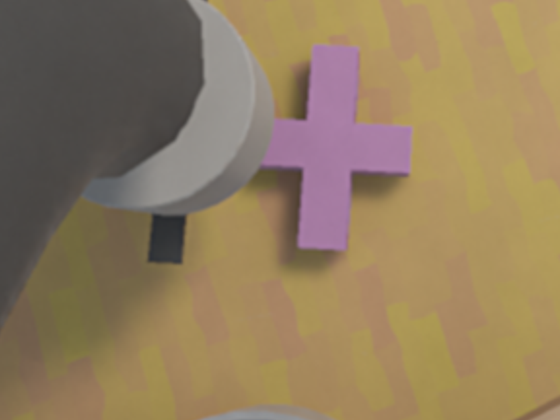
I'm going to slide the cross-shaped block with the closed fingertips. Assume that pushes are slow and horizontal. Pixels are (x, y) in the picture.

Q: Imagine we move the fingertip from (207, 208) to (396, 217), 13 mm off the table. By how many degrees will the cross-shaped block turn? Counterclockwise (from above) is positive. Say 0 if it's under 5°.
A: 51
